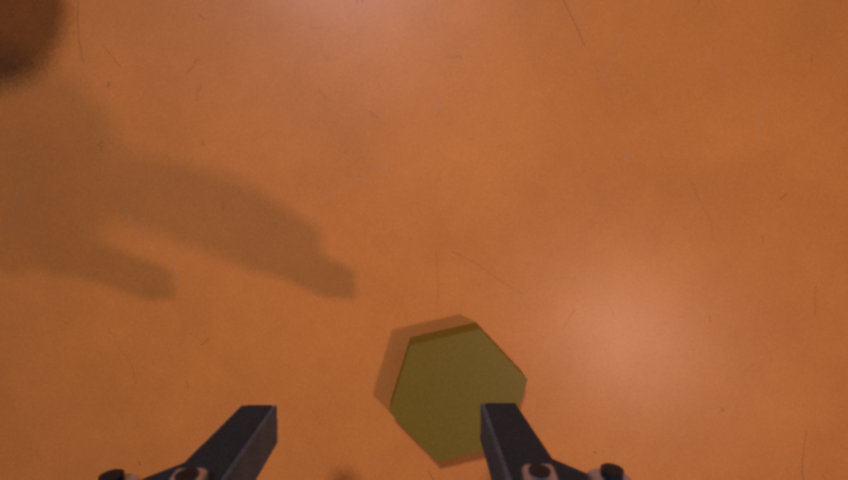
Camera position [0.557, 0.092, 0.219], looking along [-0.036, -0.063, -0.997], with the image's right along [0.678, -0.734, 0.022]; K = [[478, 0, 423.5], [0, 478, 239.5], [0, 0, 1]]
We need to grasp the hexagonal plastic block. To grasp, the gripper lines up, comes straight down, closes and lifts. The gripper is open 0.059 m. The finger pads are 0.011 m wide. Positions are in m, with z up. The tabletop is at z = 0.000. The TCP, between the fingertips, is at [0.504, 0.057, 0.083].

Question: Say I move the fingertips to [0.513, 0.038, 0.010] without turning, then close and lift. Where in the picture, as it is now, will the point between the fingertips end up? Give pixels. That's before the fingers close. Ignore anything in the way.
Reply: [436, 362]

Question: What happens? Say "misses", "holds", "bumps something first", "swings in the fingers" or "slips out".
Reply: bumps something first
